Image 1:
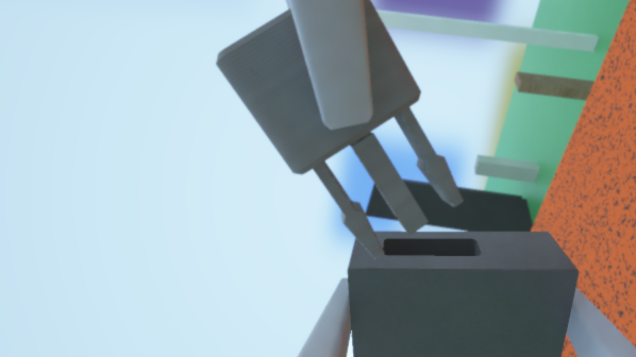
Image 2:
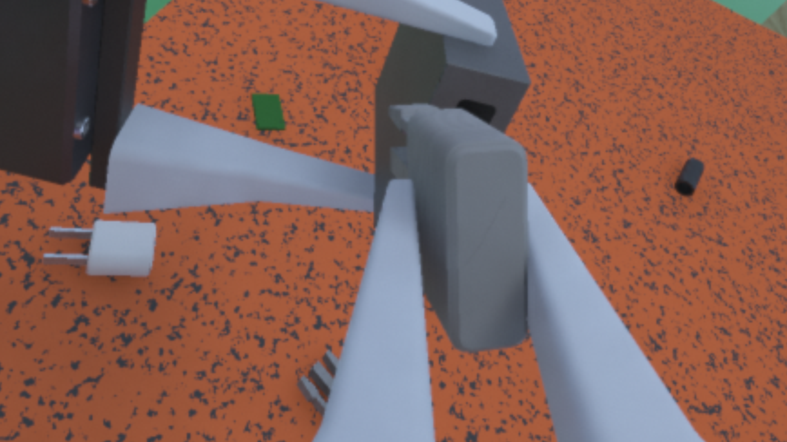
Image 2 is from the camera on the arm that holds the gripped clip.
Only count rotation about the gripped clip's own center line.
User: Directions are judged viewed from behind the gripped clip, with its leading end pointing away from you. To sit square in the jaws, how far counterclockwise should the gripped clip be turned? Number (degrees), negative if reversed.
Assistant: -2
